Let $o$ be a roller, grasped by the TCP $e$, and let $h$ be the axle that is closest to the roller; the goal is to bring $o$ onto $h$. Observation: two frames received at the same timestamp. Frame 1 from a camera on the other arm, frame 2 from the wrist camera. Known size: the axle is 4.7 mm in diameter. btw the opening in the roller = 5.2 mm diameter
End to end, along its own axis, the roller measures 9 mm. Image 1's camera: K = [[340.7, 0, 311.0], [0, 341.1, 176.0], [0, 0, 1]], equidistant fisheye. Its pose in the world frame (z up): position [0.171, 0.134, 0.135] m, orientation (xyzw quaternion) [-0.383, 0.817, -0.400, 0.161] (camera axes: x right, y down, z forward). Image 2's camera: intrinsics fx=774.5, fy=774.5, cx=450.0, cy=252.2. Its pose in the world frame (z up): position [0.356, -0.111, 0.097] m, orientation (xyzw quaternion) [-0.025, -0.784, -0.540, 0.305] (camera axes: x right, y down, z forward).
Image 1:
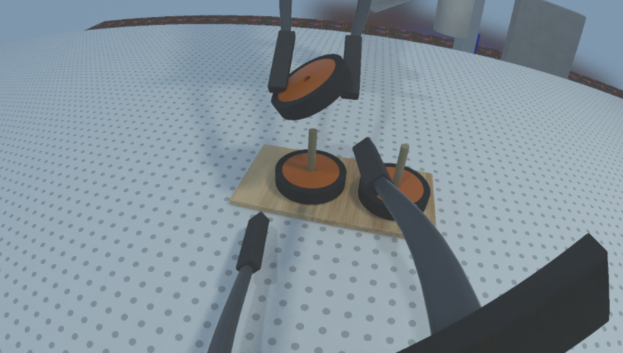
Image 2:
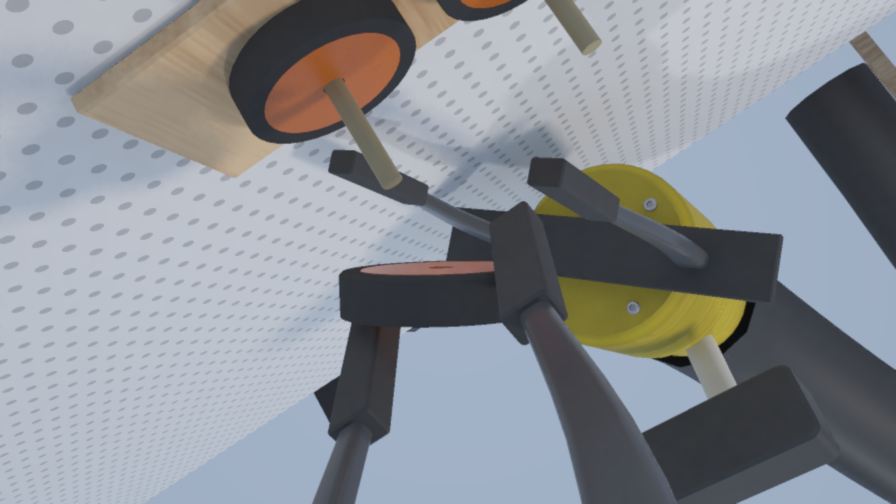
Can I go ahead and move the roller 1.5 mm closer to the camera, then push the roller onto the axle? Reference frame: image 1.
Not yet. Swing the roller's tail end 33 degrees right and 5 degrees farther from the camera, pivoting on its leading end. Then make that move, and slide it straight on.
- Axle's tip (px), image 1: [313, 130]
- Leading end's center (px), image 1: [315, 92]
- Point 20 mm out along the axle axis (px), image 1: [314, 96]
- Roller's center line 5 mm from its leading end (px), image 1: [310, 85]
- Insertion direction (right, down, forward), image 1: [-0.04, 0.78, 0.63]
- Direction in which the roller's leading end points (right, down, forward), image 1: [0.52, 0.63, 0.58]
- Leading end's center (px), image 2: [441, 267]
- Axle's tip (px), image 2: [392, 183]
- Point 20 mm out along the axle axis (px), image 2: [440, 261]
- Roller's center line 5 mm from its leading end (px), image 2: [441, 291]
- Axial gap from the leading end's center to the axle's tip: 21.4 mm
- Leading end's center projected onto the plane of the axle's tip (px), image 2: [389, 182]
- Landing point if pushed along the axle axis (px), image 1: [313, 129]
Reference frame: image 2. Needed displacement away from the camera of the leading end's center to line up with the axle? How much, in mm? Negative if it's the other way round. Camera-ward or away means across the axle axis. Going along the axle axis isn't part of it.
1.4
